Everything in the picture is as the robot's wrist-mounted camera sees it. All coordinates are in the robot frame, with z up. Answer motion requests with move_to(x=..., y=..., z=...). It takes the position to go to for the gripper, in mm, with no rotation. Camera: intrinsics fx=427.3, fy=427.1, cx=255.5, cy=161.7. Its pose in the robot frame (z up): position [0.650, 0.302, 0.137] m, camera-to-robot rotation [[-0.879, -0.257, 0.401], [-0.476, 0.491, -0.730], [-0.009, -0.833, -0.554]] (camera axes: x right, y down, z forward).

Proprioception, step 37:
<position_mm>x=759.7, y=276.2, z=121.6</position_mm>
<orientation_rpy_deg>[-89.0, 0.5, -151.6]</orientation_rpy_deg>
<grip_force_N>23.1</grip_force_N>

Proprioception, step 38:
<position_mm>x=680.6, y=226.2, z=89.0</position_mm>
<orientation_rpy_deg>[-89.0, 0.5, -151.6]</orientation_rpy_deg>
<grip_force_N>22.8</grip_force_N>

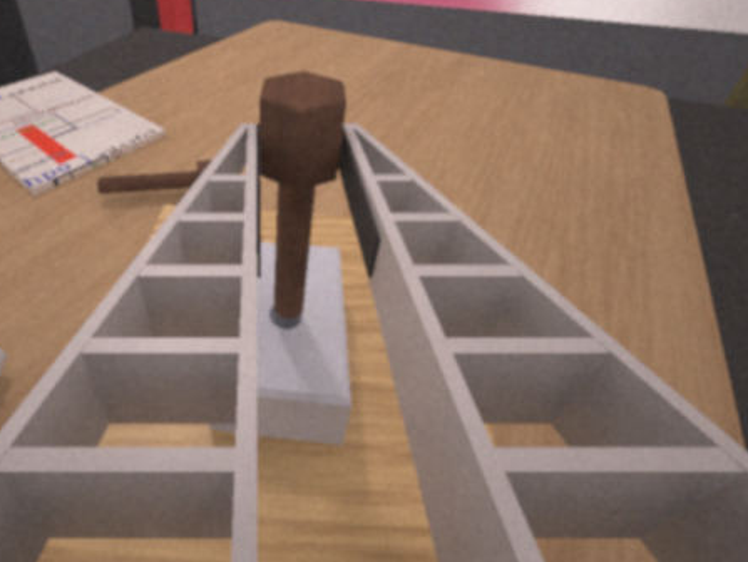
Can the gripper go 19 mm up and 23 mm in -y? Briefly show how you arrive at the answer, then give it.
Now at x=680.6, y=226.2, z=89.0
Move by x=0.0, y=-23.0, z=19.0
x: 680.6 + 0.0 = 680.6
y: 226.2 - 23.0 = 203.2
z: 89.0 + 19.0 = 108.0
Answer: move_to(x=680.6, y=203.2, z=108.0)
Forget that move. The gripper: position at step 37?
x=759.7, y=276.2, z=121.6
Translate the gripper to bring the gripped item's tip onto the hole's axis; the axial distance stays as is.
move_to(x=681.7, y=224.9, z=89.0)
